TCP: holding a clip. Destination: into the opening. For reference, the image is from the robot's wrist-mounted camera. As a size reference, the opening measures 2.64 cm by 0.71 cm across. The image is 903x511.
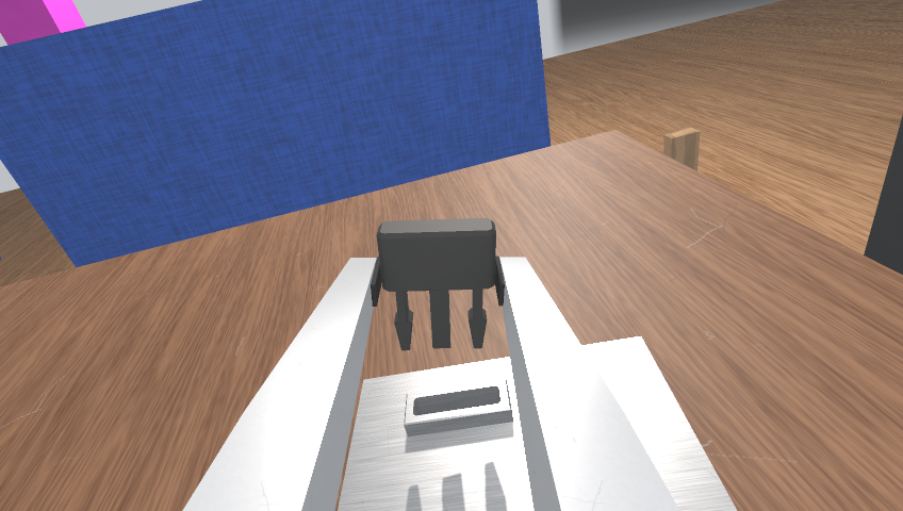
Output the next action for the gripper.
Tilt the clip's tail end 10° to the left, pivoting on its bottom. Move the clip 4.3 mm nearer to the camera. Then guide it straight in.

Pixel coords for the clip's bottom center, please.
(441, 342)

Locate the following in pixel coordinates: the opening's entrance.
(456, 400)

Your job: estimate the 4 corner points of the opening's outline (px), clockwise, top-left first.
(413, 398), (498, 385), (501, 403), (412, 416)

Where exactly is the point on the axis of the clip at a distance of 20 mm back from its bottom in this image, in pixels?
(439, 283)

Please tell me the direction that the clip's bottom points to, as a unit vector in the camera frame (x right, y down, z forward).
[0.03, 0.87, 0.49]

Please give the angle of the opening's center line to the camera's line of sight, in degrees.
44

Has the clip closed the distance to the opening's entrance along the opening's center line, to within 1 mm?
no

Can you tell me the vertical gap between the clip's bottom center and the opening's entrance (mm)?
19.4

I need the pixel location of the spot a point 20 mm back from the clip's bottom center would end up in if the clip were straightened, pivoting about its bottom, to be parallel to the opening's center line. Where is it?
(426, 285)
